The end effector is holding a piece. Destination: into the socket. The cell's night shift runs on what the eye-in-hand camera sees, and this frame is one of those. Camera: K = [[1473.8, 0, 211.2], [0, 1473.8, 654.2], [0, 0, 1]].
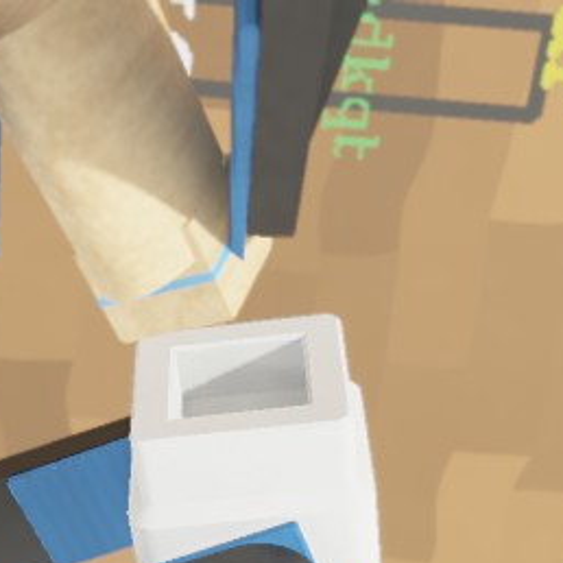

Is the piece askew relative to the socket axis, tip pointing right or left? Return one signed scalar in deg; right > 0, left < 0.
17

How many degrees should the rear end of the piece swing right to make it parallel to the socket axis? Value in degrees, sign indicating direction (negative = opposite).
17

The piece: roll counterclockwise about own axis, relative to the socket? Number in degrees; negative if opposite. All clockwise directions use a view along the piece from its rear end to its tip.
-20

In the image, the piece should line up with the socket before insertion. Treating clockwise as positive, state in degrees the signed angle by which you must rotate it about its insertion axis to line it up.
-20°

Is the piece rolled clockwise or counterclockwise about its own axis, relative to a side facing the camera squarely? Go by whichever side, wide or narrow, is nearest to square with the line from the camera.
Clockwise

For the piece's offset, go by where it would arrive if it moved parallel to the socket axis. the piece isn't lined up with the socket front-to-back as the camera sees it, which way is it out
forward, toward the camera

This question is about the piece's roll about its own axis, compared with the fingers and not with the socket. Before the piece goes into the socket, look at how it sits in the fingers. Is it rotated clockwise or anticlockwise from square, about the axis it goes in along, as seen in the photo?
It's rotated clockwise from square.

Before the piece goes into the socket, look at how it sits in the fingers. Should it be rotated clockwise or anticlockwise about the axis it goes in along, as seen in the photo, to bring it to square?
It should be rotated anticlockwise.
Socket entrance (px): (238, 374)
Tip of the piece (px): (198, 295)
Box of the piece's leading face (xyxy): [126, 248, 270, 342]
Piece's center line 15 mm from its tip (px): (119, 137)
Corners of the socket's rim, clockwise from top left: (174, 348), (301, 334), (308, 402), (172, 416)
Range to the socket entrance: 14.3 cm
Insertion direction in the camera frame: [0.12, 0.75, 0.65]
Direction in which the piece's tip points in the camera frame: [0.41, 0.69, 0.60]
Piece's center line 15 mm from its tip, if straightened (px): (174, 122)
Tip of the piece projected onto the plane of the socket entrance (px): (217, 423)
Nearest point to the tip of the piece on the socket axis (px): (223, 248)
